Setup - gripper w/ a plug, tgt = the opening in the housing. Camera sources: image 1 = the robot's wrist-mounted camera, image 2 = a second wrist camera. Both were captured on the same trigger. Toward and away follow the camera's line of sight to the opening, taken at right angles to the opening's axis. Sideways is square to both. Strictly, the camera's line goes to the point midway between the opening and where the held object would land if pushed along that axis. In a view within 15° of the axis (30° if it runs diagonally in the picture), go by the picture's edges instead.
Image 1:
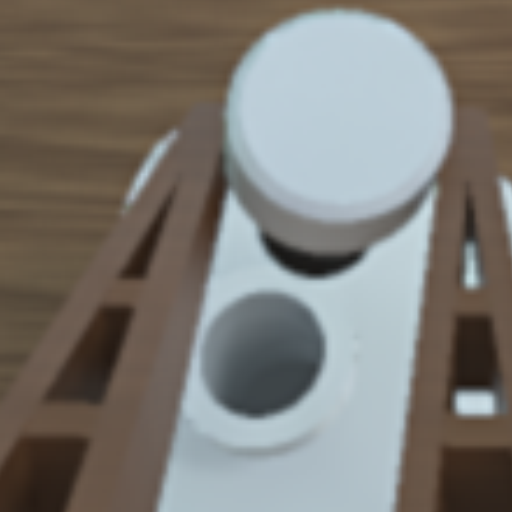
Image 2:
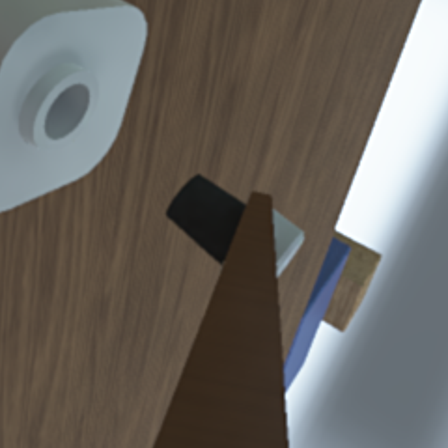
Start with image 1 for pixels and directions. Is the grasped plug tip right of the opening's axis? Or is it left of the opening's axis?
Right
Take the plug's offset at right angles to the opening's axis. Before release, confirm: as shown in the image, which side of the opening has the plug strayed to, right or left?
Right
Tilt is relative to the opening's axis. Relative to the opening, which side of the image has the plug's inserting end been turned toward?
Left
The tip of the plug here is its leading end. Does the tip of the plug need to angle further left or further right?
Further right
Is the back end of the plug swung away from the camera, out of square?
No
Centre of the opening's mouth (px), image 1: (262, 353)
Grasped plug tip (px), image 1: (317, 219)
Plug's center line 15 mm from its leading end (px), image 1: (330, 158)
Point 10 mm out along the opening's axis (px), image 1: (248, 322)
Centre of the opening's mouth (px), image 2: (68, 111)
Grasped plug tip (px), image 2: (183, 194)
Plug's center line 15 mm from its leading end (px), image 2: (239, 238)
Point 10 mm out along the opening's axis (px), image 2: (106, 132)
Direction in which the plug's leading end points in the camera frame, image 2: [-0.80, -0.58, 0.14]
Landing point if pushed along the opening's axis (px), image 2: (77, 135)
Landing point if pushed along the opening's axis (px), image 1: (348, 317)
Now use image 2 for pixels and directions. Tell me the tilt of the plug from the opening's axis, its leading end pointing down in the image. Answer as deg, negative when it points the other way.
-8
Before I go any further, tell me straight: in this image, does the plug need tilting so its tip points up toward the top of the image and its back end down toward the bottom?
No
